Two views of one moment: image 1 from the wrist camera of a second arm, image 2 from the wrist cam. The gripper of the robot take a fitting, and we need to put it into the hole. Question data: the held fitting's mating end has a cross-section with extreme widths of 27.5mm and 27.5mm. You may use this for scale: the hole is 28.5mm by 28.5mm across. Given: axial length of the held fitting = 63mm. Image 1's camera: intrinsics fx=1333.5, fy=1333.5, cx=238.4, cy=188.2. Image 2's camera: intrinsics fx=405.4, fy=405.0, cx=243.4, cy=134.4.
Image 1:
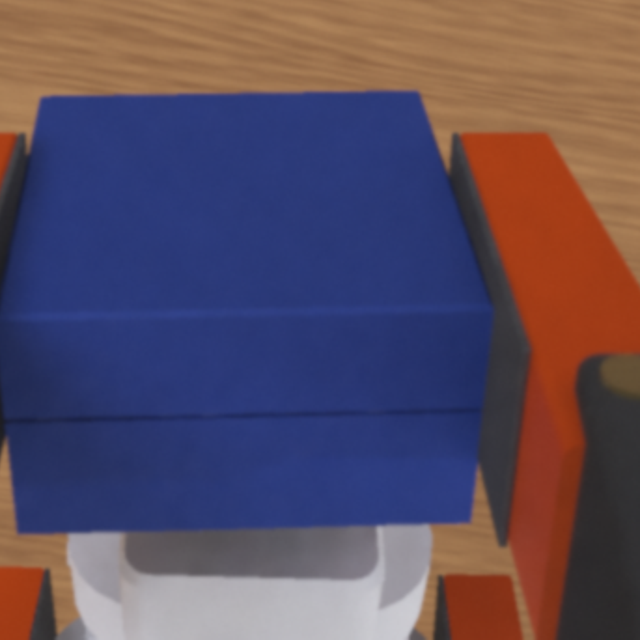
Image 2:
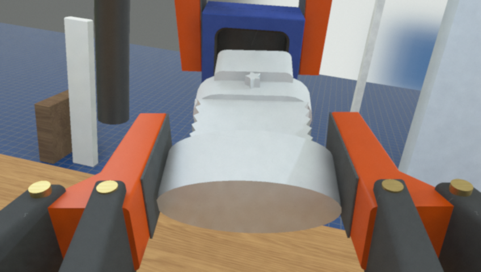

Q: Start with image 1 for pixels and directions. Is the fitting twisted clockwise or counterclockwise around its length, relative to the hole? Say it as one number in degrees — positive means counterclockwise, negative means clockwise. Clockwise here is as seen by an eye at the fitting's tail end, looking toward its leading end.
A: +3
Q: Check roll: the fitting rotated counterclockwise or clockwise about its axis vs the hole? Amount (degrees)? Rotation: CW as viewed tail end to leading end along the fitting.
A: Counterclockwise, 3°
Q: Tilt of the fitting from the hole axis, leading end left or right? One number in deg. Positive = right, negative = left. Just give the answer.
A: +1
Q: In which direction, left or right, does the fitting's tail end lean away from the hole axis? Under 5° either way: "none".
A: none
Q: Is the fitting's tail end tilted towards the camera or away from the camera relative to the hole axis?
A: Away
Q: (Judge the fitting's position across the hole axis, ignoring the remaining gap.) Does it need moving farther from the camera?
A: No.
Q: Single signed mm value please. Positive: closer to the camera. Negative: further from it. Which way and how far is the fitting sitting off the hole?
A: -1.5
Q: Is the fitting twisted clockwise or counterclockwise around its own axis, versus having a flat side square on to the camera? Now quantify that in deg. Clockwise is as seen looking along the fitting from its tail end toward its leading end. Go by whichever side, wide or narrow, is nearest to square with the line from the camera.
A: Clockwise, 1°
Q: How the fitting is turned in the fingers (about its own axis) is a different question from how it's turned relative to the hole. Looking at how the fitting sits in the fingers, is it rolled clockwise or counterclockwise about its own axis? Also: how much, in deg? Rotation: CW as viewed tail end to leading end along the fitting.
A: Clockwise, 1°
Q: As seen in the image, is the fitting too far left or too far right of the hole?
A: Too far right
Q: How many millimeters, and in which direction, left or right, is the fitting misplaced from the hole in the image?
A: 1.7 mm, right
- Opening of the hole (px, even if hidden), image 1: (237, 389)
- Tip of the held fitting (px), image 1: (252, 469)
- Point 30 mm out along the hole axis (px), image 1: (237, 597)
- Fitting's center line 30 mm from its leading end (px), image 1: (246, 611)
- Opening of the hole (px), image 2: (250, 65)
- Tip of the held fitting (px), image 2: (254, 79)
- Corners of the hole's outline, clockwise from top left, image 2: (217, 29), (288, 34), (280, 99), (215, 94)
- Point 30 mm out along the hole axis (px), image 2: (249, 94)
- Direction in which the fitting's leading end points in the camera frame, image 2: [0.05, -0.67, 0.74]
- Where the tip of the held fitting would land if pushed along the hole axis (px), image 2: (254, 69)
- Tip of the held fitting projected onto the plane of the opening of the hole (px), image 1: (253, 380)
